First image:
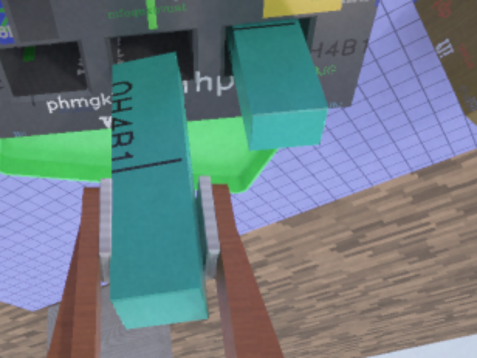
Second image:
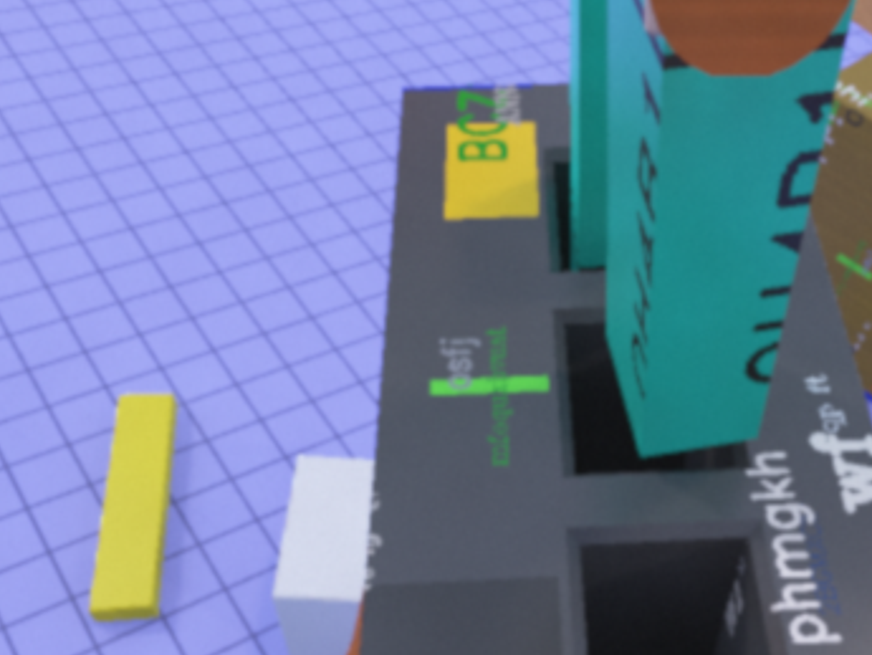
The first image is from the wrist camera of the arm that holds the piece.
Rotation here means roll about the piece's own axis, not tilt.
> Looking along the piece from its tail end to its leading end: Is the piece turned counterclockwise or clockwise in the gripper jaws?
Counterclockwise

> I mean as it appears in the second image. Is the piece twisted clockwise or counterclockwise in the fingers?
Counterclockwise
